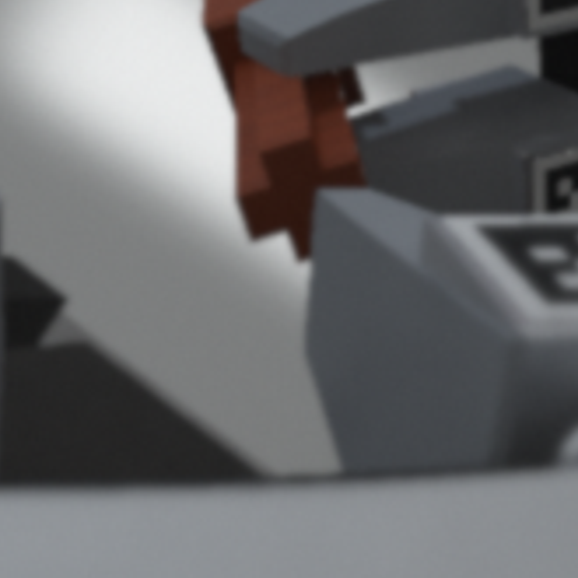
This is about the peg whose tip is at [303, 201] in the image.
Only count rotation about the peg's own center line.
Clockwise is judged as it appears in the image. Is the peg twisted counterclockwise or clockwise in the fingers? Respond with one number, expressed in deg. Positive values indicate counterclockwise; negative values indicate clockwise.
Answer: 12

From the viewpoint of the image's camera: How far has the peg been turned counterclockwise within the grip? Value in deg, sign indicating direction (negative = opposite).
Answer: 12

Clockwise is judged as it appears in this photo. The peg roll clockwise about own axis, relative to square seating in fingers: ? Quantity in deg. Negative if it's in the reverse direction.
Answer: -12
